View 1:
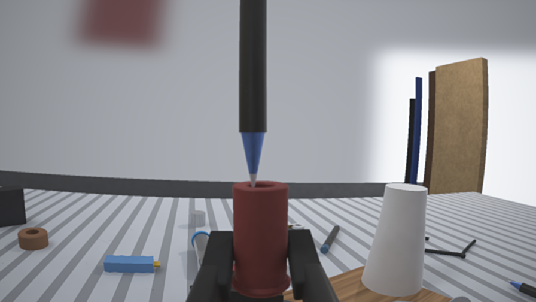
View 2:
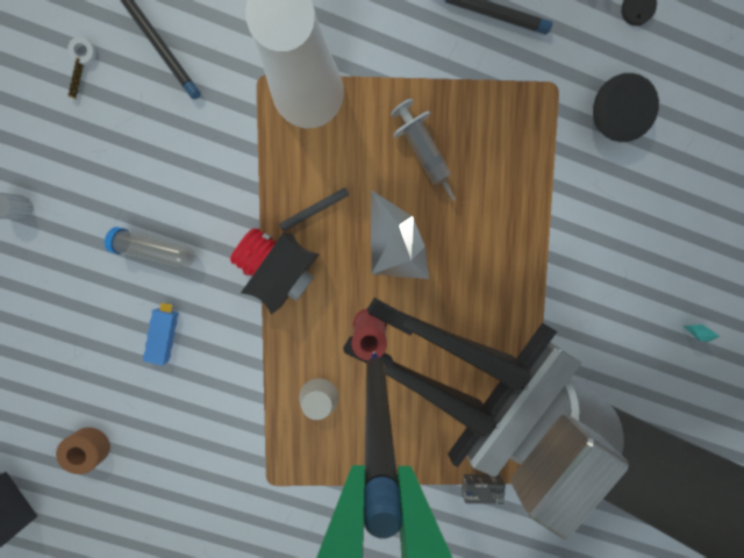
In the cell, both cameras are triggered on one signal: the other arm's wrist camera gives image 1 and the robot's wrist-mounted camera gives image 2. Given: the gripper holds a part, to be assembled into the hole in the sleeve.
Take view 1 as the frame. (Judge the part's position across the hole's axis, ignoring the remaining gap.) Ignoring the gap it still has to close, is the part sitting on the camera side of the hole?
Yes
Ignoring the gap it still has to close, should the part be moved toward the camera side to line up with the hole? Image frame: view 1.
No
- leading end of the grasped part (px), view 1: (253, 186)
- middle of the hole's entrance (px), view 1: (260, 184)
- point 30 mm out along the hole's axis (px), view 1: (260, 97)
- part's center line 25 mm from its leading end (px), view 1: (252, 110)
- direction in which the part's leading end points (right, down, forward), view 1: [0.00, 1.00, 0.08]
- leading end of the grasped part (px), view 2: (374, 352)
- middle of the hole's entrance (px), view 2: (369, 343)
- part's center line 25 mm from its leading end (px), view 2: (375, 372)
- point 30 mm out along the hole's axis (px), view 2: (368, 366)
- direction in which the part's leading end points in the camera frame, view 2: [-0.01, -0.16, 0.99]
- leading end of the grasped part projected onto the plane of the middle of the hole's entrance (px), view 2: (374, 351)
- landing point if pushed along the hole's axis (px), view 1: (253, 187)
